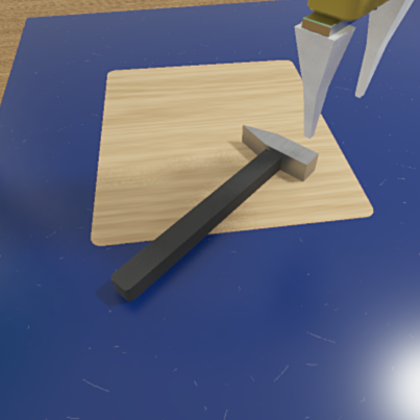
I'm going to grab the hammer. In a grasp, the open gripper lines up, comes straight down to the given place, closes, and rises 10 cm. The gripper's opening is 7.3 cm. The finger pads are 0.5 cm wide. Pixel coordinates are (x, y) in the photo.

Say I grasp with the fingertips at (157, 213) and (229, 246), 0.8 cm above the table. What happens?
It swings in the fingers, since they grip too far from its center of mass.
